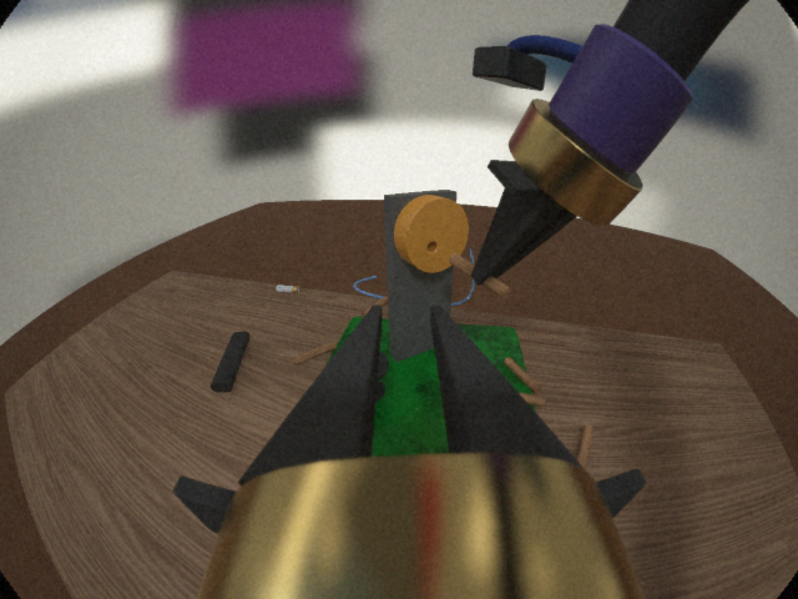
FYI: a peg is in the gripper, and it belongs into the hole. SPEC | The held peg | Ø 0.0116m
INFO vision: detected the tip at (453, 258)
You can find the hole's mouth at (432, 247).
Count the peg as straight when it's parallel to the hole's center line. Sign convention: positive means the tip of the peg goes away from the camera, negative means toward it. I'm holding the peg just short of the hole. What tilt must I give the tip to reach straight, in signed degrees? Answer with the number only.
13

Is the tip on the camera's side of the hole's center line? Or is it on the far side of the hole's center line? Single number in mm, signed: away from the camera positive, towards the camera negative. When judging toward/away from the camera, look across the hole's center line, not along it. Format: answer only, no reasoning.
-1

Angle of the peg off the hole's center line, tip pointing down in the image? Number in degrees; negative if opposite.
-4

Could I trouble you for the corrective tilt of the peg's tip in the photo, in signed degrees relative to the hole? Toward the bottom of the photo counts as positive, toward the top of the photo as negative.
+4°

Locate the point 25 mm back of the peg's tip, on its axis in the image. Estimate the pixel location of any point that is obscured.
(472, 270)

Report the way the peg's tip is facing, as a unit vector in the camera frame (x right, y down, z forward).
[-0.60, -0.52, 0.60]

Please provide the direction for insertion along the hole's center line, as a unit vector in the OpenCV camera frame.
[-0.48, -0.42, 0.77]

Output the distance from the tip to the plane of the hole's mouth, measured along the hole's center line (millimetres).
37

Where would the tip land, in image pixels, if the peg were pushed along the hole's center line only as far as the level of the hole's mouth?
(431, 247)
